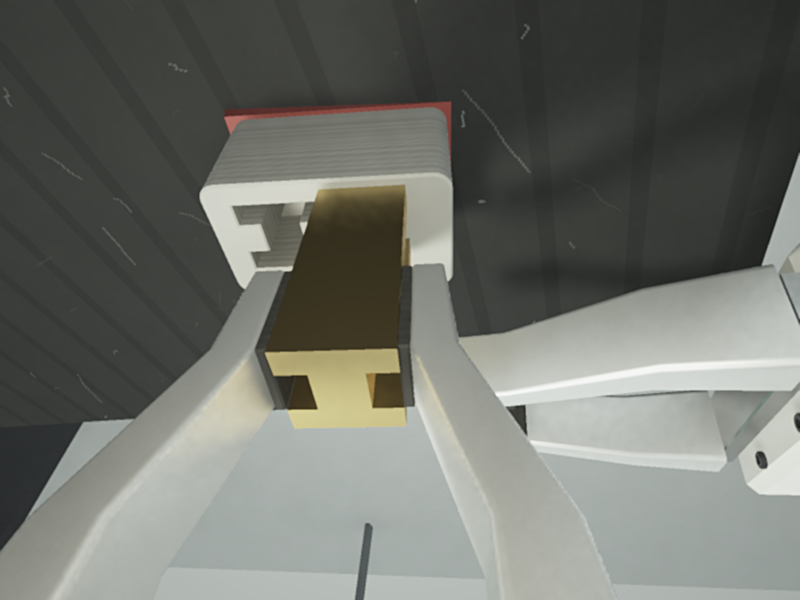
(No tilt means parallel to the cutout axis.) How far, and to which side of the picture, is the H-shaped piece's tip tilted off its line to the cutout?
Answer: 2° to the right

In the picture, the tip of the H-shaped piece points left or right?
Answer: right

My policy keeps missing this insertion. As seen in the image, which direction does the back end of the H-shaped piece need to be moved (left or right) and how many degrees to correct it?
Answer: Right, 2 degrees

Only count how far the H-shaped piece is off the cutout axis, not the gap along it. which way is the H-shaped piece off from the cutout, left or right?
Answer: right

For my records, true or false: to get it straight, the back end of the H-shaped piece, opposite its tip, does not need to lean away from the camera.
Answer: False

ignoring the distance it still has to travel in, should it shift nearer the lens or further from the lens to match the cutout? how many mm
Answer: further from the lens, 14.5 mm

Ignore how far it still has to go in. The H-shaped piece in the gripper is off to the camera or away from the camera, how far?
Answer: To the camera, 14.5 mm.

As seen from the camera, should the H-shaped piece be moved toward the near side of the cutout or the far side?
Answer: far
